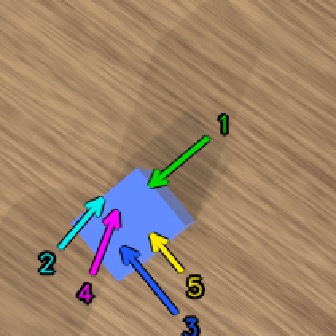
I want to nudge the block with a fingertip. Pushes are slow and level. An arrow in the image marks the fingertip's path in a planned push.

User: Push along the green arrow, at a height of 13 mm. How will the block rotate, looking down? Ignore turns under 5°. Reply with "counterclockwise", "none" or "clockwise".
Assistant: counterclockwise
